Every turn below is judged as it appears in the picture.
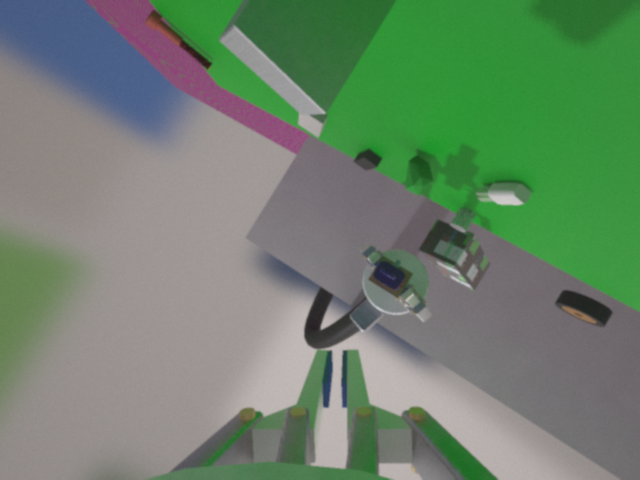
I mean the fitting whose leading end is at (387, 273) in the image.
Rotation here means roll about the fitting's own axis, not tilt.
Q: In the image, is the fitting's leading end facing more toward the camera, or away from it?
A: toward
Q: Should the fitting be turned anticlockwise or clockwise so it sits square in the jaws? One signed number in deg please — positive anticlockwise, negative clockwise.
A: -18
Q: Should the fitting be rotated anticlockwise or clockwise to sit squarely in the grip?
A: clockwise
